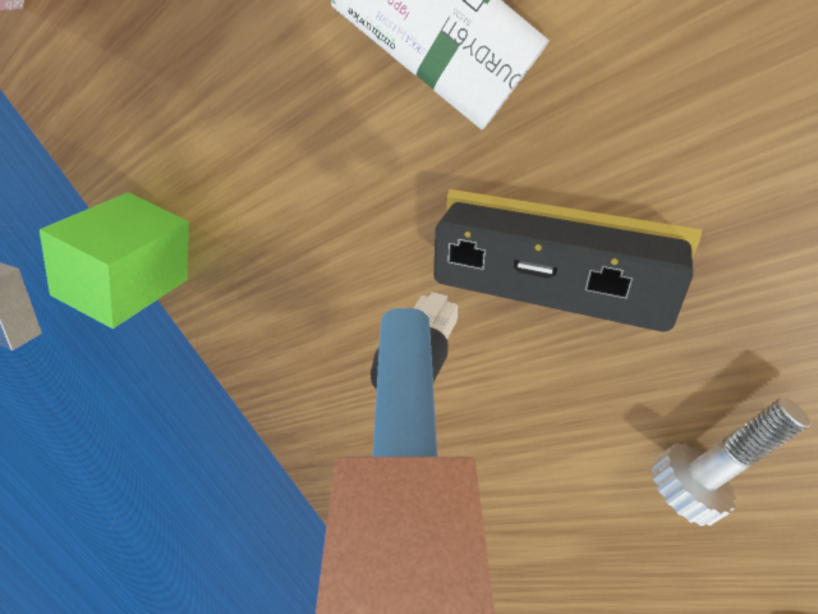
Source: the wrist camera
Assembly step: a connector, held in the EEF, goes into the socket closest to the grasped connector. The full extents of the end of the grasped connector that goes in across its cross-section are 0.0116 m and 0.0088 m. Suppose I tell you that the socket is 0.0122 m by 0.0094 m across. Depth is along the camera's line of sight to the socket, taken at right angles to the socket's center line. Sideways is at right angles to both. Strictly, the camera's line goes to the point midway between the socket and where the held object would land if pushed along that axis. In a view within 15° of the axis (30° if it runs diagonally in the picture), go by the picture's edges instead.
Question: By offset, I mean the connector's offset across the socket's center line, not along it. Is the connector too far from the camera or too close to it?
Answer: Too far from the camera, by 1 mm.
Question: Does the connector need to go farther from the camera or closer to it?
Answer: Closer to the camera, by 1 mm.
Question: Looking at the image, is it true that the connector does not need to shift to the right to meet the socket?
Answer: Yes
